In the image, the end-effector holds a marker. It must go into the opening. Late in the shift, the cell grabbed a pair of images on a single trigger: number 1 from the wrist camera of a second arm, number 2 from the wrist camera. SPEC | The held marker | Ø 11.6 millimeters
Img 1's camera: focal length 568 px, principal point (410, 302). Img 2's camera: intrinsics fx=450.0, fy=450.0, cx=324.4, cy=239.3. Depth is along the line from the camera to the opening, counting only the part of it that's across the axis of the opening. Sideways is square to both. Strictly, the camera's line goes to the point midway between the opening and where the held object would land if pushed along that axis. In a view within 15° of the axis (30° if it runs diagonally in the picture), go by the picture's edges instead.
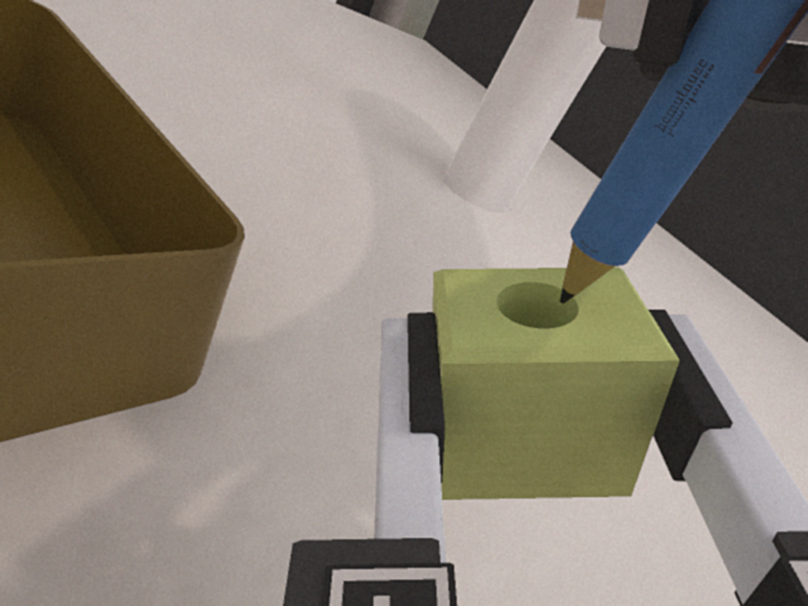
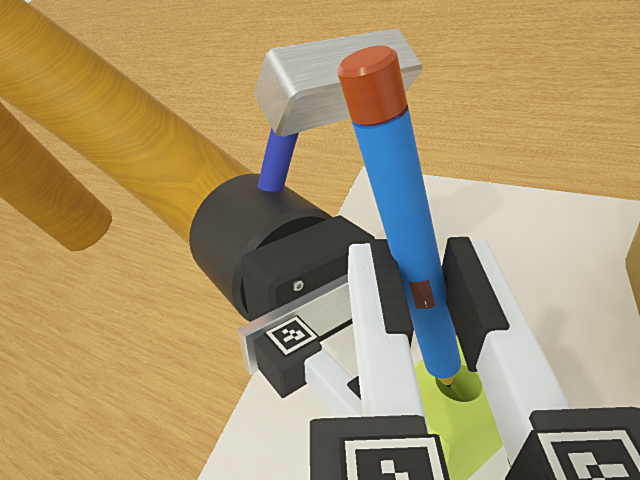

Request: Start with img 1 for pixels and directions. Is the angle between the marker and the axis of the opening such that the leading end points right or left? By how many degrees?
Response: left, 19°

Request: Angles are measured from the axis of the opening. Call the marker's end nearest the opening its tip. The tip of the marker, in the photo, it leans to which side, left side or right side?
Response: left

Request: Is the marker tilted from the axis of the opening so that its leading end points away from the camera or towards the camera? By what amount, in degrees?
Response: away, 2°

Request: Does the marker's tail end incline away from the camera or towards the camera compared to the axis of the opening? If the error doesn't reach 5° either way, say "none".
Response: none
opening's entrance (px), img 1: (537, 304)
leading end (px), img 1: (562, 301)
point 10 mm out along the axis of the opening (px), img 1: (543, 260)
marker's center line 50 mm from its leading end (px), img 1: (728, 50)
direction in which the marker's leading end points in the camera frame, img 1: [-0.29, 0.70, 0.65]
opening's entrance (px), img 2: (458, 381)
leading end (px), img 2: (448, 386)
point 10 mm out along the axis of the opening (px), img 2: (463, 363)
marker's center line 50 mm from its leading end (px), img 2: (424, 291)
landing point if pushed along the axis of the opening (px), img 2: (448, 387)
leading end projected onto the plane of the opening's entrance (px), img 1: (561, 305)

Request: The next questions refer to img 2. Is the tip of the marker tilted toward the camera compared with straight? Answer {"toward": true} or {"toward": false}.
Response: {"toward": false}

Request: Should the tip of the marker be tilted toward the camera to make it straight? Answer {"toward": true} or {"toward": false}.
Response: {"toward": true}
